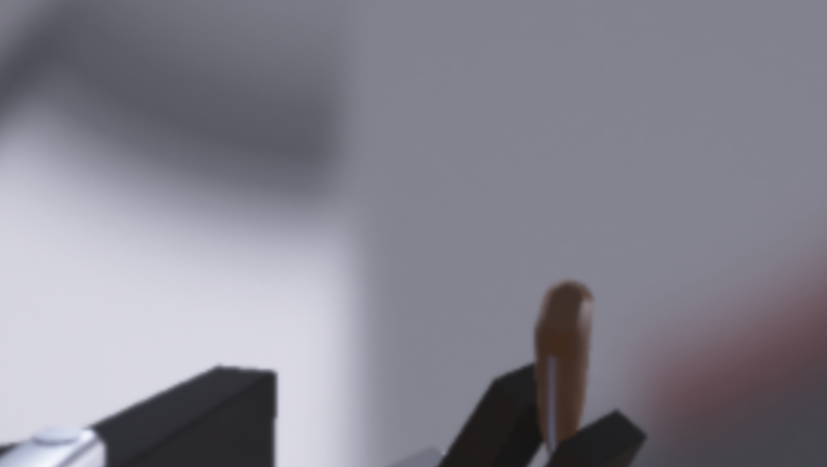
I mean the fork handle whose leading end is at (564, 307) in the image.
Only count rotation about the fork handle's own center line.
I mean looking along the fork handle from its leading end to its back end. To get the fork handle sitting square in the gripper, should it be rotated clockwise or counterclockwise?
clockwise

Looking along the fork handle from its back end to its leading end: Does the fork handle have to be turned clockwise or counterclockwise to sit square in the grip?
counterclockwise
